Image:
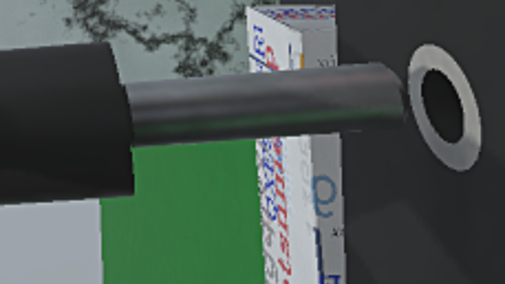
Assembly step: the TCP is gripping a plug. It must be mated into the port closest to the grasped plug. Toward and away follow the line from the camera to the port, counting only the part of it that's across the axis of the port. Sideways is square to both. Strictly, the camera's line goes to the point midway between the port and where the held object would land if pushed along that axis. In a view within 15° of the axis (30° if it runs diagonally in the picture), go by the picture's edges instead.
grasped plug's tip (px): (397, 94)
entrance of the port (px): (442, 105)
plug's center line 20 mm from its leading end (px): (89, 117)
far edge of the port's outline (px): (424, 105)
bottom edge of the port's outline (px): (452, 143)
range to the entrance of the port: 6.6 cm
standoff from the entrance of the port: 3 mm
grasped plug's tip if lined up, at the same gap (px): (396, 106)
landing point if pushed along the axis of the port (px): (443, 93)
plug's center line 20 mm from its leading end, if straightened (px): (90, 97)

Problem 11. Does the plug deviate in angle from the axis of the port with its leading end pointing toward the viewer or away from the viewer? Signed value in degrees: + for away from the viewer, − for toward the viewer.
-5

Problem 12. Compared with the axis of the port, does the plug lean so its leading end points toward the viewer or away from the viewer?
toward

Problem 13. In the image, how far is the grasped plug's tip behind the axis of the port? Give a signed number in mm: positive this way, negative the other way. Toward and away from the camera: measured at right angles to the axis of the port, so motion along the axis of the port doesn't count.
0

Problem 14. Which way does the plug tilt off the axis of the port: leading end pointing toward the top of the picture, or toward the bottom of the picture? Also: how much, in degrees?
up, 4°

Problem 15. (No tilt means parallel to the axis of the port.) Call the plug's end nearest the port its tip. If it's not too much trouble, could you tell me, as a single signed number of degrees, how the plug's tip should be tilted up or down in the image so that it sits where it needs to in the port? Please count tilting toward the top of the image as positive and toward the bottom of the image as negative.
-4°
